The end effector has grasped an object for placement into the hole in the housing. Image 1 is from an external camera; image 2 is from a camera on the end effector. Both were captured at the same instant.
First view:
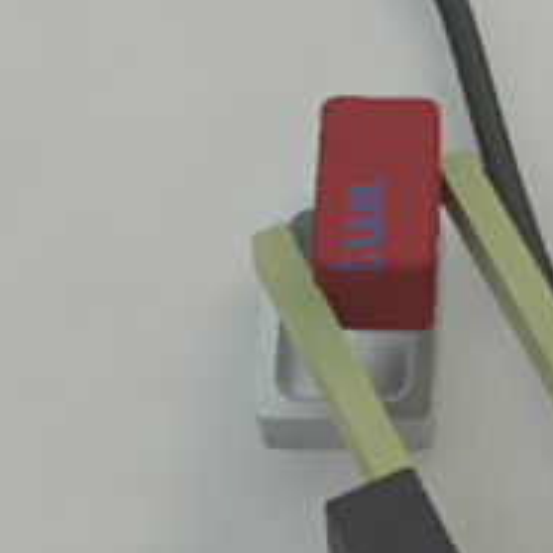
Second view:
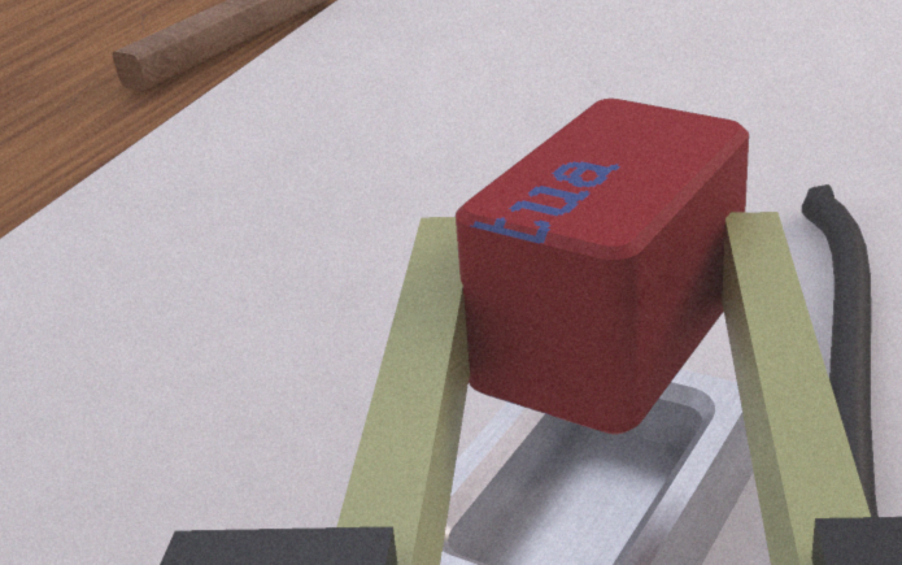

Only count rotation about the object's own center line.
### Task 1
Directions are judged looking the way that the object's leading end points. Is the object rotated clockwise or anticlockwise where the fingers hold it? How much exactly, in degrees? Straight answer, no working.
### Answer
clockwise, 28°
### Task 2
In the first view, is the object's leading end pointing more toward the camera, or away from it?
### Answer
away
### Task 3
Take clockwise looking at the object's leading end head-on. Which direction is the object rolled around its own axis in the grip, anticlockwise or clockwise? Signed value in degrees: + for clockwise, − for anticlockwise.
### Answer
-28
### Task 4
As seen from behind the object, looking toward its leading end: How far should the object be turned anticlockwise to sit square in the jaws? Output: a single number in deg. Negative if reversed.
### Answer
+28
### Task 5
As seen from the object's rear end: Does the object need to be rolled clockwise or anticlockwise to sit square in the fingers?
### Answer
anticlockwise
